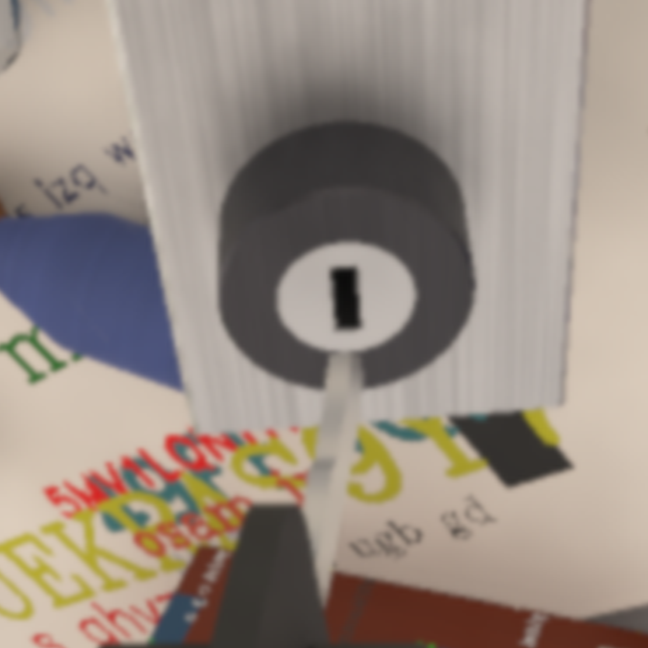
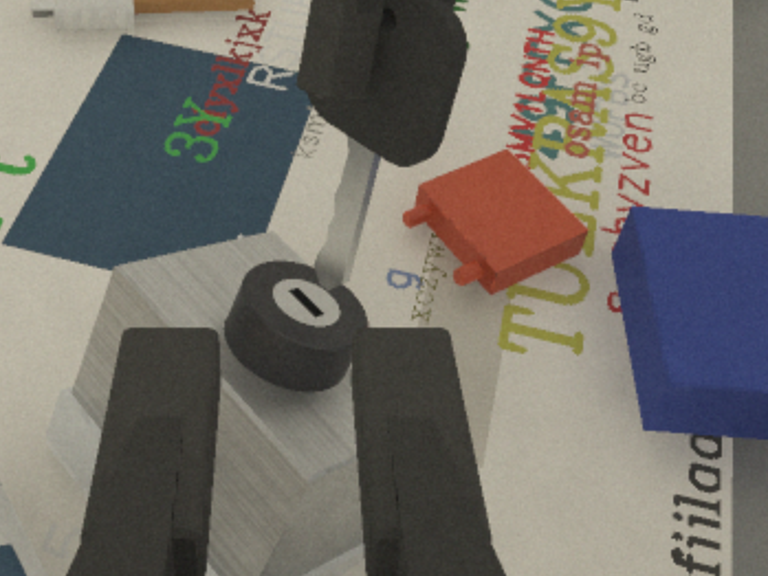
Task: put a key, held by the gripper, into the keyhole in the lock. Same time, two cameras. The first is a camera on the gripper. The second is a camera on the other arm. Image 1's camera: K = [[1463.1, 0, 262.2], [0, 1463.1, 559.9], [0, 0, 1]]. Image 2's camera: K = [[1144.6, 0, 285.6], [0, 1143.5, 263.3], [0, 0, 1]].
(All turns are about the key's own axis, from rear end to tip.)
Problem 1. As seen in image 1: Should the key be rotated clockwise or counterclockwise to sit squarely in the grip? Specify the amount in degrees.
Clockwise, 9°
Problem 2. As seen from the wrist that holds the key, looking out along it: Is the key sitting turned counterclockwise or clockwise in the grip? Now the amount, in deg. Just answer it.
Counterclockwise, 9°
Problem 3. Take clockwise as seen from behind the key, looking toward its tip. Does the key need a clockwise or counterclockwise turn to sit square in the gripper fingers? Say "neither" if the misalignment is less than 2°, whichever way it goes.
Clockwise
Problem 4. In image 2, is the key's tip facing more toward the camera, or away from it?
Away
